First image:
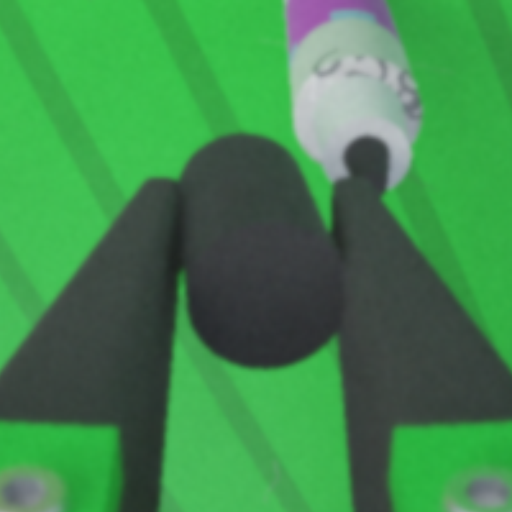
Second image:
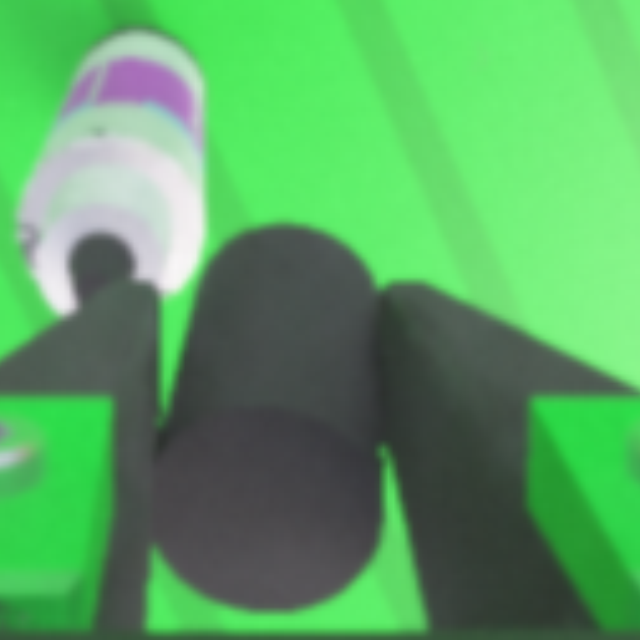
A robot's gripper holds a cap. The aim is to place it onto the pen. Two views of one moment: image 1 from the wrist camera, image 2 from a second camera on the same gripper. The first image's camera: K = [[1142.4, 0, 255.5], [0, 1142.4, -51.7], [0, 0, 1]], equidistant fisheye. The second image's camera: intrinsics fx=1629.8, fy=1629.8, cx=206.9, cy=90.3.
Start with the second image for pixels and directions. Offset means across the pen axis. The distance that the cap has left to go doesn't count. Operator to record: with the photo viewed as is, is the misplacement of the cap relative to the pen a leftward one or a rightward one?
Rightward
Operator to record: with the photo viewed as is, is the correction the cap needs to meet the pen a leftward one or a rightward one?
Leftward
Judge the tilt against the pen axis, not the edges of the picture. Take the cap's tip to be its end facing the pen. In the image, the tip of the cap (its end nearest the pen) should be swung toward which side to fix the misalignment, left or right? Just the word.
left
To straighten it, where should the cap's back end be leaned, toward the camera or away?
It should be leaned toward the camera.
